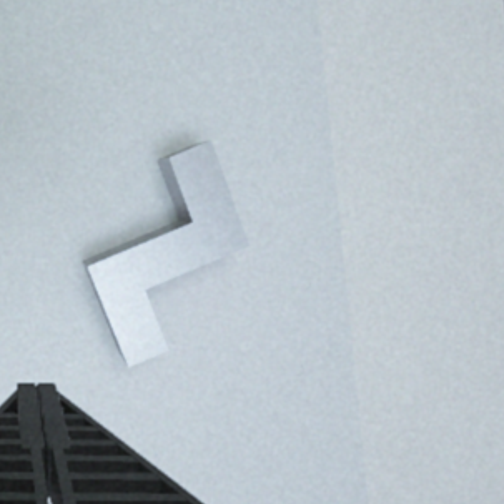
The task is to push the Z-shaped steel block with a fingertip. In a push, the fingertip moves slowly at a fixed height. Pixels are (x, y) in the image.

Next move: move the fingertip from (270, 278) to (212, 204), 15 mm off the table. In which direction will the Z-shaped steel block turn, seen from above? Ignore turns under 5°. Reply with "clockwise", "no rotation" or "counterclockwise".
counterclockwise
